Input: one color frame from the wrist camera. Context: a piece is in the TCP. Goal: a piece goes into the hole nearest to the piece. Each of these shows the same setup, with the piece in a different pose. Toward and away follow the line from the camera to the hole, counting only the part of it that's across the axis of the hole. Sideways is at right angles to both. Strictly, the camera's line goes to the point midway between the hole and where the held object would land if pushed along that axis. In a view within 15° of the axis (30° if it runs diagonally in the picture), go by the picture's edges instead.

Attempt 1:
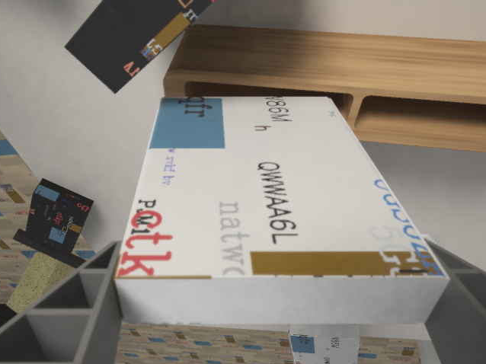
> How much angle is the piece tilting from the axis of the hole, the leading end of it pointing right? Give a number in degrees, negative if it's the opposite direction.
-9

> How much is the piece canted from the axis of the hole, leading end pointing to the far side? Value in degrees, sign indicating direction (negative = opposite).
13

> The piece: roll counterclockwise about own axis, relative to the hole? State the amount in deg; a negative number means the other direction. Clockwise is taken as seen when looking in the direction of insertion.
0

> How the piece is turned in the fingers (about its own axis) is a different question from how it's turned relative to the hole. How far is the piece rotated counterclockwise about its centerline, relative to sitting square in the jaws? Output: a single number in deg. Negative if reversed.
0

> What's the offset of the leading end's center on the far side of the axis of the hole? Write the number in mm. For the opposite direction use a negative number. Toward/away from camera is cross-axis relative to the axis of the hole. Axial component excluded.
1

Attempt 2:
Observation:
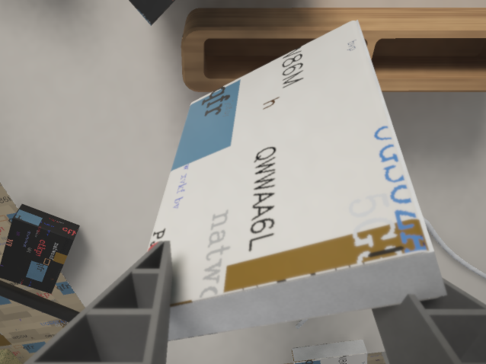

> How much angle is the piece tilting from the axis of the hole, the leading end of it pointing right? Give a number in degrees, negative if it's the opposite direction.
11

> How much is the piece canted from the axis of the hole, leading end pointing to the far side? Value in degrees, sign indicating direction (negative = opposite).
-4

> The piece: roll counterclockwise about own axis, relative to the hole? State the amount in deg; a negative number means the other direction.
31

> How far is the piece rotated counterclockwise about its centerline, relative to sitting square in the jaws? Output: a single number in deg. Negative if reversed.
32

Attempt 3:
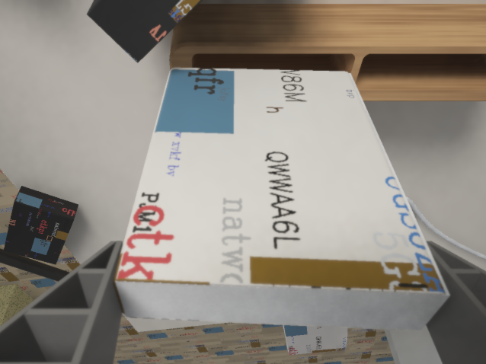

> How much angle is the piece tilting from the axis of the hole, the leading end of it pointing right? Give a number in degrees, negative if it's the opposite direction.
2

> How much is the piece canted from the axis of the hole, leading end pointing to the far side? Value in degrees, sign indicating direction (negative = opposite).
3

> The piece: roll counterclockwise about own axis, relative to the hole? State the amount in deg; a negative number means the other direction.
0

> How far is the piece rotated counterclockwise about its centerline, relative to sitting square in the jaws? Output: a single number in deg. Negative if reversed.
0

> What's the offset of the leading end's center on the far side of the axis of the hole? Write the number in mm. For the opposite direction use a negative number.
-8

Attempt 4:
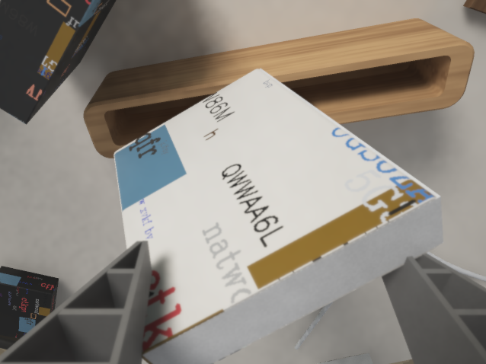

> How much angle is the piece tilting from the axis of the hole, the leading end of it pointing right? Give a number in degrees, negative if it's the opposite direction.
-14

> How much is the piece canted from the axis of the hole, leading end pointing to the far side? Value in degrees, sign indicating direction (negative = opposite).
4

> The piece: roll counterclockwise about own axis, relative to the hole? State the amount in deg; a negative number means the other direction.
16

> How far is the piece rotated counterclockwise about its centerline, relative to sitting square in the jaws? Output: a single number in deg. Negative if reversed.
26
